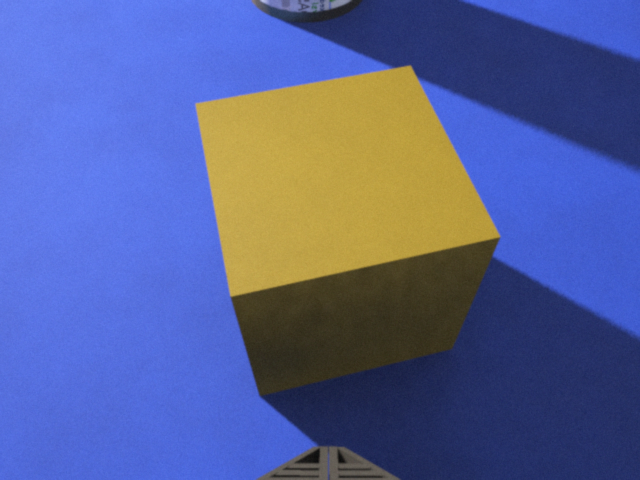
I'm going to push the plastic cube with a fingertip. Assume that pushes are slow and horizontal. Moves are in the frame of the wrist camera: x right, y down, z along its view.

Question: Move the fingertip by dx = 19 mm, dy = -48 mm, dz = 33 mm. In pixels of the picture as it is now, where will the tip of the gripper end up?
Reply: (396, 239)

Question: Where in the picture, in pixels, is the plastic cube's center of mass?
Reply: (333, 235)

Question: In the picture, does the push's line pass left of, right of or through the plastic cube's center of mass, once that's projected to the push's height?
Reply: Right of it

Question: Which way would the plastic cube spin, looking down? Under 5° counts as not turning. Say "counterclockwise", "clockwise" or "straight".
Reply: counterclockwise
